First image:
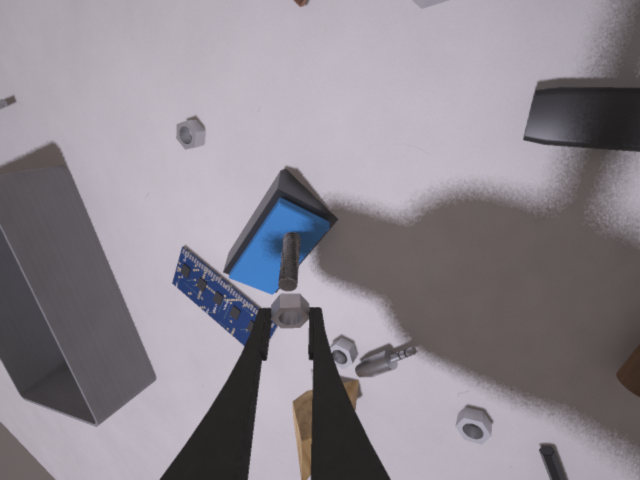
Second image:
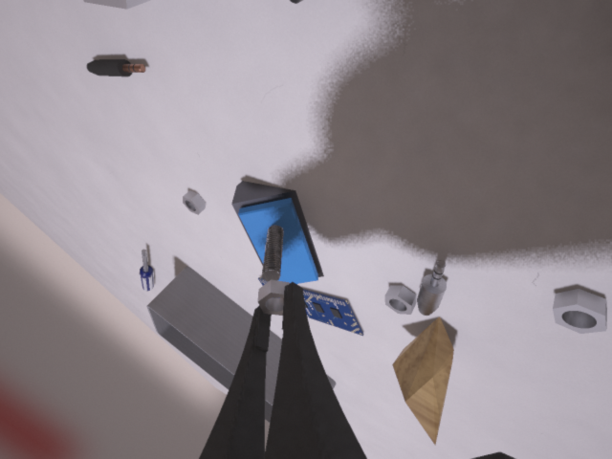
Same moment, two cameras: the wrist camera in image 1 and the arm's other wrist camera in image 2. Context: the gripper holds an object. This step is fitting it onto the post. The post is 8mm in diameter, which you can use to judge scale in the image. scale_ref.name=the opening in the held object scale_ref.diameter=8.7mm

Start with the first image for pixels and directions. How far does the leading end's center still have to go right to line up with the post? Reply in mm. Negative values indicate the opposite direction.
-2
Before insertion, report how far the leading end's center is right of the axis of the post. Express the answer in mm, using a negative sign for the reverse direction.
+2
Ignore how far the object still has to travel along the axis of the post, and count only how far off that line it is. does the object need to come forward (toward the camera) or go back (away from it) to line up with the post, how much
forward, 3 mm
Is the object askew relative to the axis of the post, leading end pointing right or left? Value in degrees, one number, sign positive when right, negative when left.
-4
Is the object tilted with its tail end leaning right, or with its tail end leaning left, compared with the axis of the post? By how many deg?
Right, 4°
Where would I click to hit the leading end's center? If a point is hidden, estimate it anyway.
(290, 303)
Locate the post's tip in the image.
(287, 285)
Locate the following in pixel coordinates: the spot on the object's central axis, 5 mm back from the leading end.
(290, 314)
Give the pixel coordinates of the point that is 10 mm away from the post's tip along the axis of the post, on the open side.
(285, 306)
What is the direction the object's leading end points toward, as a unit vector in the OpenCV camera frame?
[-0.07, -0.67, 0.74]
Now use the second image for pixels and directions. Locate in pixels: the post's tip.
(270, 276)
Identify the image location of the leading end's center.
(276, 291)
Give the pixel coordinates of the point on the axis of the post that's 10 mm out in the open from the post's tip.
(268, 296)
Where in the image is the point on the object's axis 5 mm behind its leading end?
(276, 300)
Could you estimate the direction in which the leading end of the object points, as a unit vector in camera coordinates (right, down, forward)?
[-0.05, -0.63, 0.78]
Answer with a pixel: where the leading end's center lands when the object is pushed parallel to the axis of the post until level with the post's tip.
(277, 278)
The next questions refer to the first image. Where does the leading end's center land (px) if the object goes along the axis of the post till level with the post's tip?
(291, 290)
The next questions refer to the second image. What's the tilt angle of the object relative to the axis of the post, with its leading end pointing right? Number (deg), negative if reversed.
-3
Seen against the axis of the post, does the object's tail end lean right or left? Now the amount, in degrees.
Right, 3°
